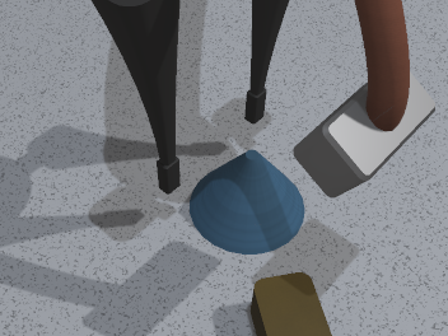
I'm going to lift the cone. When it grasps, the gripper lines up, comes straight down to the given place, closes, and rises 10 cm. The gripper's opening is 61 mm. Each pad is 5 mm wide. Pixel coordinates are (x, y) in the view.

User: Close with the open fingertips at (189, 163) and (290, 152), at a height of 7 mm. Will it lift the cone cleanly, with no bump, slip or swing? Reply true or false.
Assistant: false
